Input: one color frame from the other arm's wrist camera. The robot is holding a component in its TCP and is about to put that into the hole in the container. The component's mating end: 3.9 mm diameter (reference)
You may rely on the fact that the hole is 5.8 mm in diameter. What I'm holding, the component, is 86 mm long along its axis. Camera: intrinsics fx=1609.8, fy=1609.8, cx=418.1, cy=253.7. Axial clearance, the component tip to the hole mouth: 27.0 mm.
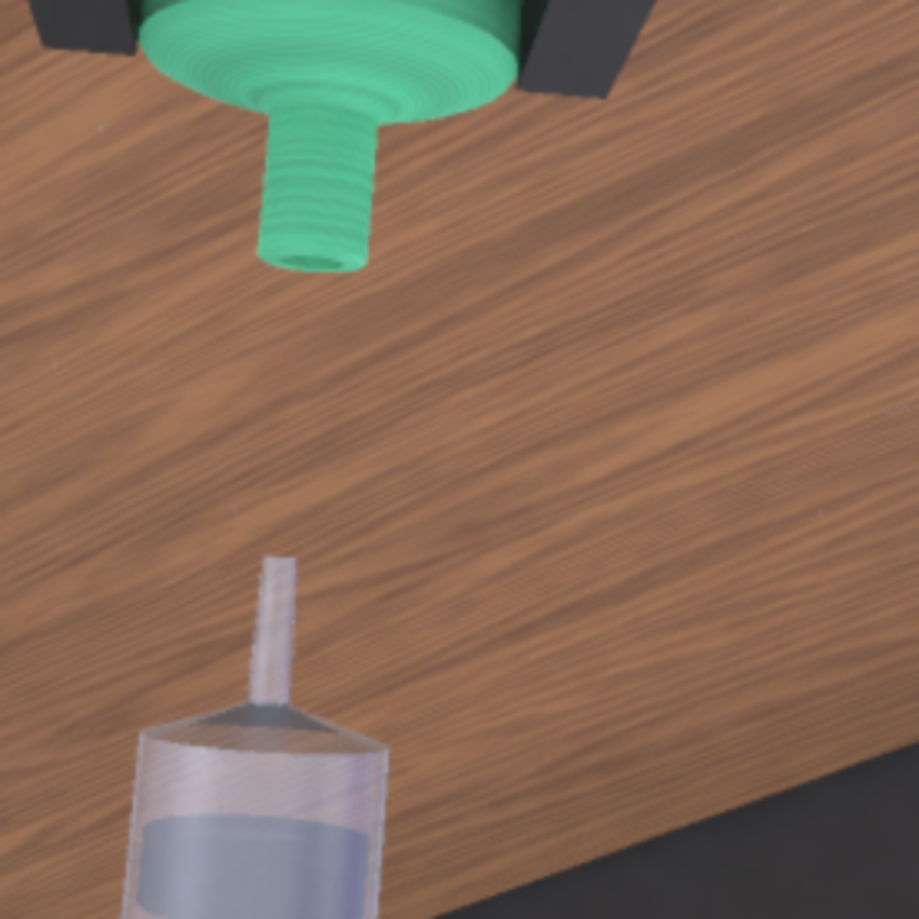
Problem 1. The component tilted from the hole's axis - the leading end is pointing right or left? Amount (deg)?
0.0 degrees
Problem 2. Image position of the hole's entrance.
[311, 262]
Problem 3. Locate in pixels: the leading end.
[280, 557]
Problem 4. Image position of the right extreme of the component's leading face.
[297, 558]
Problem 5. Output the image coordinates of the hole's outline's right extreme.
[343, 265]
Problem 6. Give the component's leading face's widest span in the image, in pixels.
34 px
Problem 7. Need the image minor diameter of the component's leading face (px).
1 px
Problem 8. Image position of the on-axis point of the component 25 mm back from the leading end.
[255, 851]
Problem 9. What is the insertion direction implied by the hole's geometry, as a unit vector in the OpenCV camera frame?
[0.07, -0.98, 0.20]
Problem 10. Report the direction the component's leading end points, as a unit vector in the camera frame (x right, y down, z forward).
[0.07, -0.98, 0.20]
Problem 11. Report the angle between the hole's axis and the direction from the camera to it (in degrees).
79.1 degrees
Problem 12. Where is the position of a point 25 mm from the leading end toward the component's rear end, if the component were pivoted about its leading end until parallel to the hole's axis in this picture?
[255, 851]
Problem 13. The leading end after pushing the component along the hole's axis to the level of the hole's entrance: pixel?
[305, 262]
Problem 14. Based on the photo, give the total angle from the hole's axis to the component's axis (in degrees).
0.0 degrees
